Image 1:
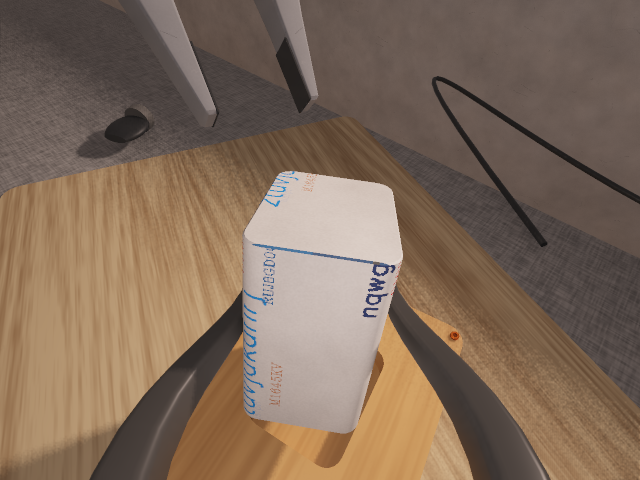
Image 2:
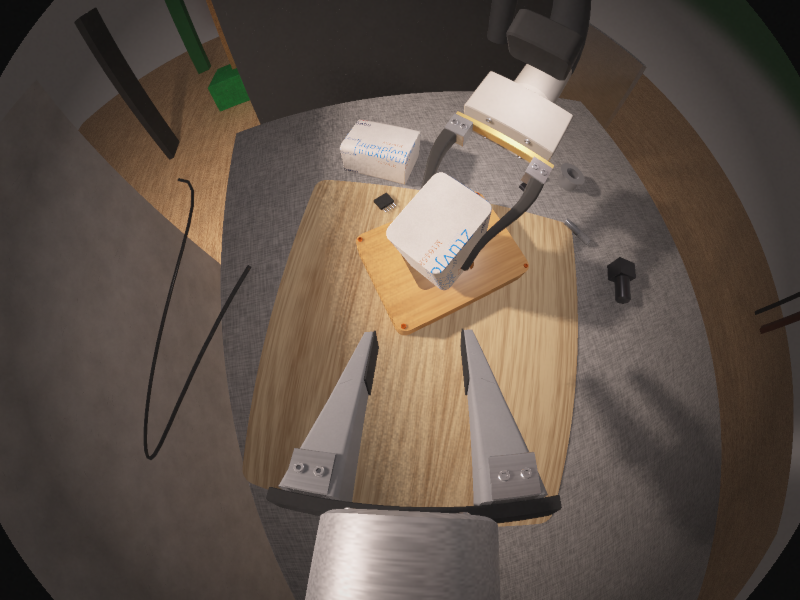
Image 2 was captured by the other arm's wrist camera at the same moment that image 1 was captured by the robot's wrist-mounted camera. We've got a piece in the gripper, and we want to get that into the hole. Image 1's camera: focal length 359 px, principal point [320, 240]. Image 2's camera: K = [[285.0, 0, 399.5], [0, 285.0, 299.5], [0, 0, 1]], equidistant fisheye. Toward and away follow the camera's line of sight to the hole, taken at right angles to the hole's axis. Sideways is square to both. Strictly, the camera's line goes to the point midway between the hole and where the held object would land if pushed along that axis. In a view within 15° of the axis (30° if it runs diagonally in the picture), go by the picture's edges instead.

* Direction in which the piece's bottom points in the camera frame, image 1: [-0.11, 0.85, 0.51]
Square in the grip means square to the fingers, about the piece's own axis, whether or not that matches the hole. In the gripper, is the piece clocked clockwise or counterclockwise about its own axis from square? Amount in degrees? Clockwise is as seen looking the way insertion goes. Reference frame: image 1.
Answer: Clockwise, 6°
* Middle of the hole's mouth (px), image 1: [319, 383]
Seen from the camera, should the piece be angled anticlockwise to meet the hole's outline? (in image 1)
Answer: No
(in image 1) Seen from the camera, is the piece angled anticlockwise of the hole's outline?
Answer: Yes
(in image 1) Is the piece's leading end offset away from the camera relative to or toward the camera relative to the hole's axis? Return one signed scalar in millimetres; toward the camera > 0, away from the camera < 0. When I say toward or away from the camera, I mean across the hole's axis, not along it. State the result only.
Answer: -0.5
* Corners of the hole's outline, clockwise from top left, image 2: [398, 250], [452, 227], [477, 266], [421, 292]
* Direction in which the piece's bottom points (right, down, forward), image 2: [0.21, 0.09, 0.97]
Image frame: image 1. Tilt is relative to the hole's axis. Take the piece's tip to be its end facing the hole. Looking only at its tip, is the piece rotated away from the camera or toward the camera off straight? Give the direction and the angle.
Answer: Toward the camera, 17°
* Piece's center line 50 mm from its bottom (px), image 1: [320, 276]
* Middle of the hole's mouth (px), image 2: [438, 258]
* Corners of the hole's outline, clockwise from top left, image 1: [309, 314], [388, 355], [333, 476], [242, 415]
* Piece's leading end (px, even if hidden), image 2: [446, 251]
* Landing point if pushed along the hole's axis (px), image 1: [308, 382]
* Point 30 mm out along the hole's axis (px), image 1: [321, 358]
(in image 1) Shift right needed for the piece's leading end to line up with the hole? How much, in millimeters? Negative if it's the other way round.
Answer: +5.7
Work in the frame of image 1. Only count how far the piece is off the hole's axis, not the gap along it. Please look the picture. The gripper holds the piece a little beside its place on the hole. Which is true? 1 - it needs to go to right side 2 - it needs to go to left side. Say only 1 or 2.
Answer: 1
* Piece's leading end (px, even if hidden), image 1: [308, 364]
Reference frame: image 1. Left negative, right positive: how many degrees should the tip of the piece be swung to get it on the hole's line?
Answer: 4°
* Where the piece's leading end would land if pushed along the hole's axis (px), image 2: [442, 261]
